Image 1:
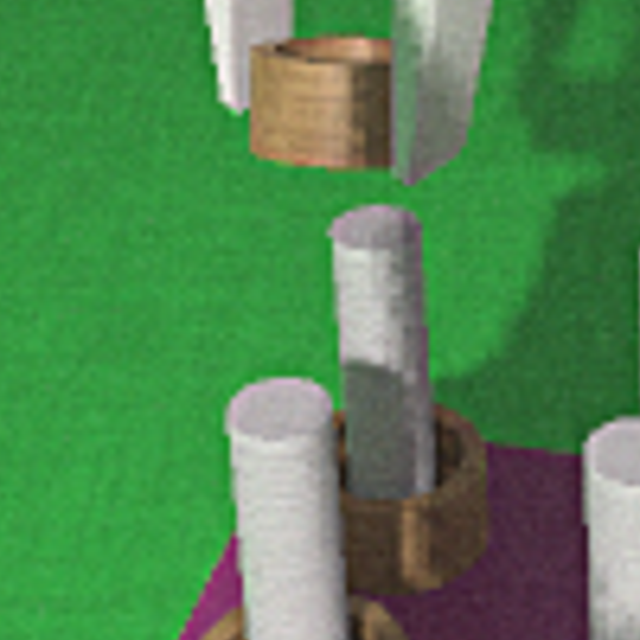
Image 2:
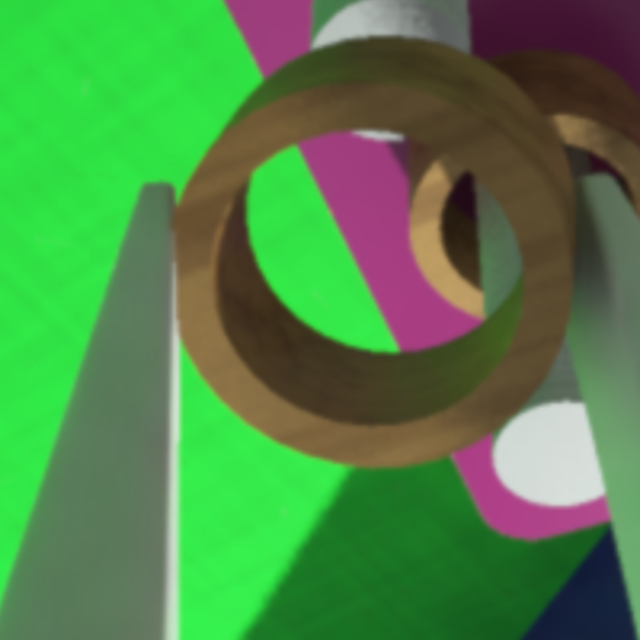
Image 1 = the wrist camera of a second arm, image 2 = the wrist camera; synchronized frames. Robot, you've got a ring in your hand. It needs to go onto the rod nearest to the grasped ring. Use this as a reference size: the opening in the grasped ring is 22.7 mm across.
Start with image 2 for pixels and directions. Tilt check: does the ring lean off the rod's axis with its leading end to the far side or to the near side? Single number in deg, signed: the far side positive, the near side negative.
+16

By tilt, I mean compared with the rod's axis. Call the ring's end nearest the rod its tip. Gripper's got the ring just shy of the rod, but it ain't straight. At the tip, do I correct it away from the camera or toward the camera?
Toward

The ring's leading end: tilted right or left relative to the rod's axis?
right

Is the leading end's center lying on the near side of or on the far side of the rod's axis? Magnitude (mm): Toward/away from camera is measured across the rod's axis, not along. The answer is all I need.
4.7 mm to the far side

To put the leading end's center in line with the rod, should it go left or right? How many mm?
0.1 mm right
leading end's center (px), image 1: (350, 149)
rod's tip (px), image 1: (376, 228)
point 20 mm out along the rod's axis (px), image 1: (368, 107)
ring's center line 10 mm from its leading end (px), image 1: (351, 81)
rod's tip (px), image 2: (389, 69)
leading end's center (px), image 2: (388, 219)
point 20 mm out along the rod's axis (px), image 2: (390, 203)
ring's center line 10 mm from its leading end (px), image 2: (372, 262)
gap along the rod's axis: 15.2 mm
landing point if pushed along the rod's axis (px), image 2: (388, 118)
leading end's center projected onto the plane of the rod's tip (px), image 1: (356, 241)
